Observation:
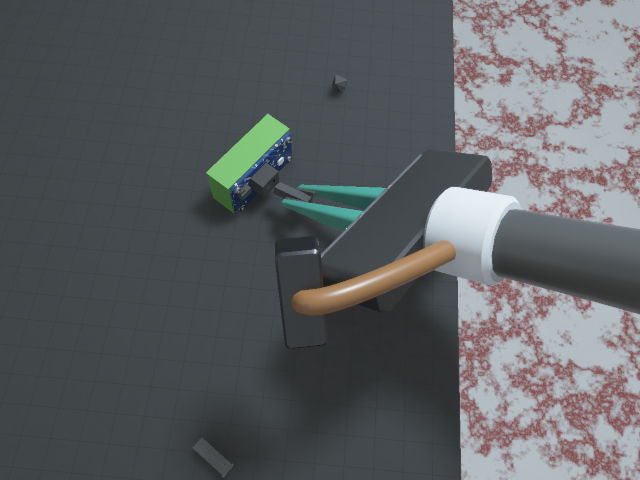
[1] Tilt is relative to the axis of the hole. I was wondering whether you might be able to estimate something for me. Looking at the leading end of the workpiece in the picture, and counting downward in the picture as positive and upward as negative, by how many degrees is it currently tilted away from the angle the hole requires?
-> +11°
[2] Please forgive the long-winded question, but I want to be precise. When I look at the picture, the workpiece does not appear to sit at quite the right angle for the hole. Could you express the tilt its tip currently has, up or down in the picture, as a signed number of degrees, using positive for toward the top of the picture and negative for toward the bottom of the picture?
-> -11°
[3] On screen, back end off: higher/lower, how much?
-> Higher, 11°
